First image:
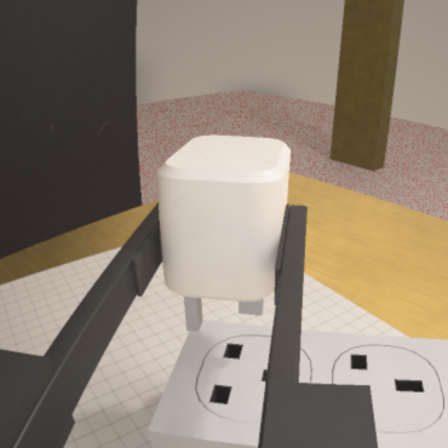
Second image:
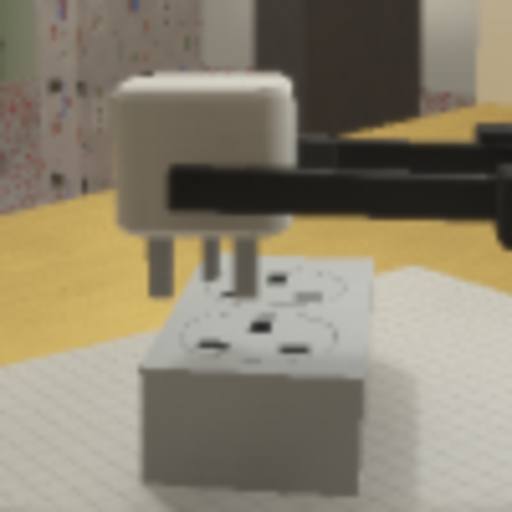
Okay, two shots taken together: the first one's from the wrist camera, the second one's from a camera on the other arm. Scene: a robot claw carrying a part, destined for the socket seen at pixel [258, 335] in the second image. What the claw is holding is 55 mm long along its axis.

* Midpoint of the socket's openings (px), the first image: [254, 374]
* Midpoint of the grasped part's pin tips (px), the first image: [229, 310]
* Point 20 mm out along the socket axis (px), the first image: [254, 327]
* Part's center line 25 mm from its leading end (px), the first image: [228, 243]
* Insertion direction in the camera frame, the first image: [-0.08, 0.87, 0.48]
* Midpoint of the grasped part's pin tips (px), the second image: [208, 286]
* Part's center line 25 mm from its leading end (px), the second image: [206, 194]
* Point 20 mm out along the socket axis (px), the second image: [258, 265]
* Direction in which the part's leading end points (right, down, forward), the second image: [0.03, 0.97, 0.22]
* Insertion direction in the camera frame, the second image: [0.02, 0.97, 0.24]
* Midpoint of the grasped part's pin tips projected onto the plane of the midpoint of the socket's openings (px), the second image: [208, 346]
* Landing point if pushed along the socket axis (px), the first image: [231, 348]
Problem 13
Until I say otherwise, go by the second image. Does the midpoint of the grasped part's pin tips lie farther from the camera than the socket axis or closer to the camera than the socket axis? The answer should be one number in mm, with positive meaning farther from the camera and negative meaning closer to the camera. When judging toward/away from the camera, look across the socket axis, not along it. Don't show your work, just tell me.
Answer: -9
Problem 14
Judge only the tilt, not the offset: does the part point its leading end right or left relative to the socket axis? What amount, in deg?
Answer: 1 degree right
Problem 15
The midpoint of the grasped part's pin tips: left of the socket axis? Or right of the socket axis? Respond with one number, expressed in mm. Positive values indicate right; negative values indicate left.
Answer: -13
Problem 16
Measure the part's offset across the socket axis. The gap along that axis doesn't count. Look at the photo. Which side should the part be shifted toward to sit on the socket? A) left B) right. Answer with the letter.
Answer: B
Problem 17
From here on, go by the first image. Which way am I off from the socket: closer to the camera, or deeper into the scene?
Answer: Deeper into the scene.
